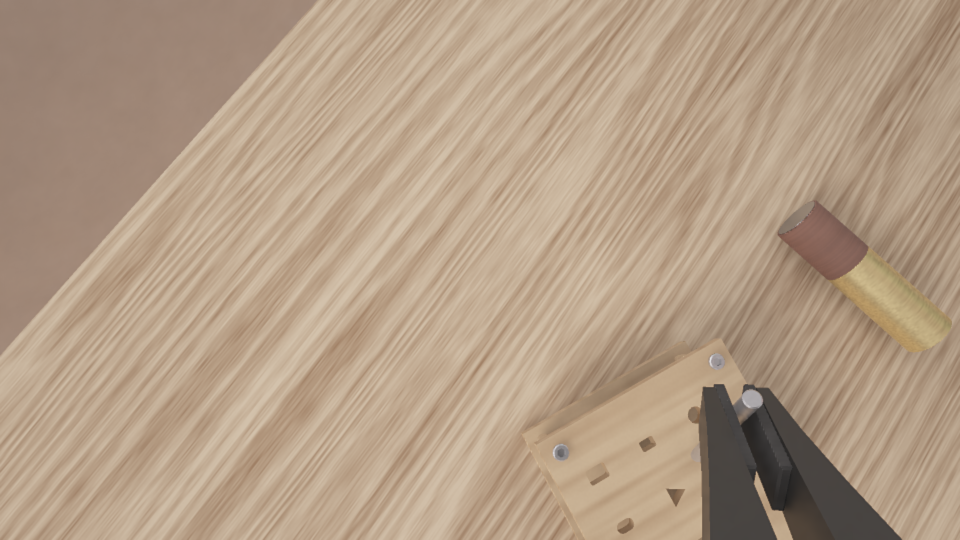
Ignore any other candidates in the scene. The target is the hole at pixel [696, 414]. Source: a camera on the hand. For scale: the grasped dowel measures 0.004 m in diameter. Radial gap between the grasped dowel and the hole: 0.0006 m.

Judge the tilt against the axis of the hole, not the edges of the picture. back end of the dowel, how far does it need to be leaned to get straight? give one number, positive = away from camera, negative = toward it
+18°
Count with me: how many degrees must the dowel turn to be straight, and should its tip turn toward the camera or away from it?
18 degrees, toward the camera.
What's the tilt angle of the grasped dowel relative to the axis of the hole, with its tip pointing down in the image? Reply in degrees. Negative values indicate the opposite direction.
14
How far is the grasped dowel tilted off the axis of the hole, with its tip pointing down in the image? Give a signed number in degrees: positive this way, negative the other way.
14
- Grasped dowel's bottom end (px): (697, 455)
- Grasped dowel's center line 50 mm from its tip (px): (733, 418)
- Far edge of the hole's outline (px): (704, 417)
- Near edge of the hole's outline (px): (688, 412)
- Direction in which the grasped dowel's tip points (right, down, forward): [0.14, 0.45, 0.88]
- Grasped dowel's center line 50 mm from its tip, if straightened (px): (793, 489)
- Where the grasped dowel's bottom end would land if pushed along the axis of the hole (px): (691, 453)
